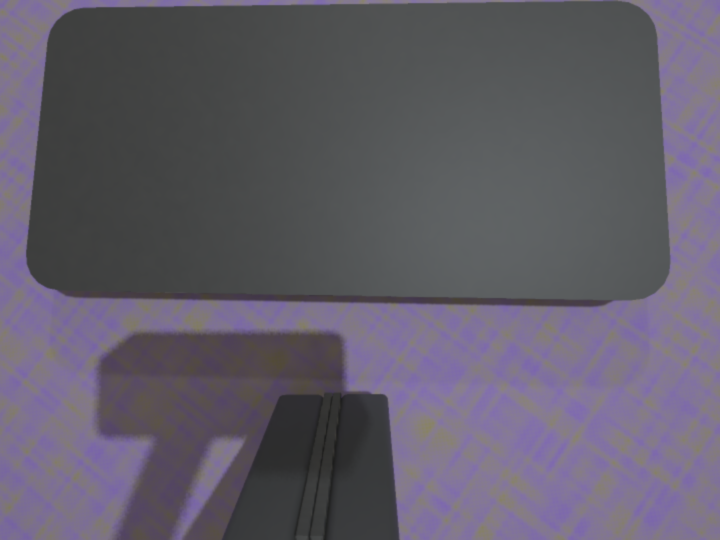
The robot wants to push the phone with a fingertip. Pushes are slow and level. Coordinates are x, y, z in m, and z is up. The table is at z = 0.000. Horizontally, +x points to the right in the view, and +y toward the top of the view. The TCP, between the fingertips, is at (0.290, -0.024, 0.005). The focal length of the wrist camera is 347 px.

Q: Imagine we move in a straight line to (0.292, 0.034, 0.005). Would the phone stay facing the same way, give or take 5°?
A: Yes

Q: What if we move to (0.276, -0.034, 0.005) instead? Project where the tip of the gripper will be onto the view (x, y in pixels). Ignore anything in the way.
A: (281, 471)

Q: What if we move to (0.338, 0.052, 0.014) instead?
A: (532, 121)

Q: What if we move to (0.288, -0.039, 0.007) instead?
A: (326, 498)

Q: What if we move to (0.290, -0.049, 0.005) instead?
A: (334, 534)
